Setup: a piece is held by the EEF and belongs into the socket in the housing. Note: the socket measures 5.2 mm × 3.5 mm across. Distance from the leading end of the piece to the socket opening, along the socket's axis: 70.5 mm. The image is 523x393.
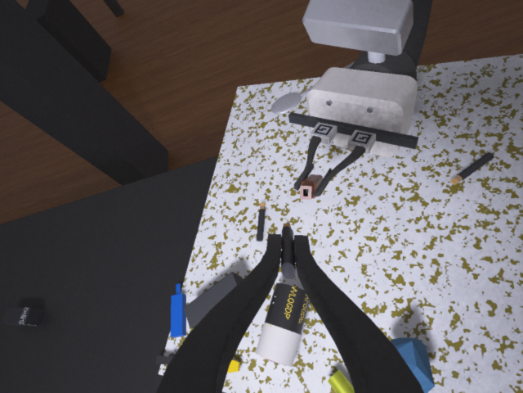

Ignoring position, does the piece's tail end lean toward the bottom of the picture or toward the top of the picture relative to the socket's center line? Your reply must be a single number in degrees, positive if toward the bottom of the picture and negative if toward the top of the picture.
4

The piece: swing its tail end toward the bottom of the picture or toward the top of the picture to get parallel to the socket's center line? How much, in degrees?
Up, 4 degrees

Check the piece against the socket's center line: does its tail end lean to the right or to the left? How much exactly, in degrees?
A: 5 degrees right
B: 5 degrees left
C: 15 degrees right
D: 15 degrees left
C

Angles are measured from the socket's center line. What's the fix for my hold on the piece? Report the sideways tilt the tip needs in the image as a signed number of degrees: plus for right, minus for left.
15°

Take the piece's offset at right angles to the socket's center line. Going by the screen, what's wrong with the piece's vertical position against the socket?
It's low

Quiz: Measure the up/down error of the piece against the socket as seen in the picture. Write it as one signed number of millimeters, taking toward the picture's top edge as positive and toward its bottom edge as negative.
-2 mm

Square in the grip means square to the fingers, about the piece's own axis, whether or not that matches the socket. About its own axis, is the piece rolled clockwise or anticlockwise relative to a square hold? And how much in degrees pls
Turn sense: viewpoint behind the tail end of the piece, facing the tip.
Hard to tell from this view: somewhere between 6 degrees anticlockwise and 40 degrees anticlockwise. I'd look again from closer, or from another side.

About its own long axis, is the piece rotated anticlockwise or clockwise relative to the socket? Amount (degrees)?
Can't tell exactly from this view: probably between 2 degrees anticlockwise and 36 degrees anticlockwise. A closer look or another angle would help.
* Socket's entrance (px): (305, 192)
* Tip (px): (287, 227)
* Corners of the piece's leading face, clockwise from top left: (283, 223), (289, 221), (292, 230), (285, 232)
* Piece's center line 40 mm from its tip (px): (288, 266)
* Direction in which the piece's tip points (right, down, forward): [0.07, -0.29, 0.96]
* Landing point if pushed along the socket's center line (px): (313, 196)
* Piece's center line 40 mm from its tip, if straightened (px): (261, 258)
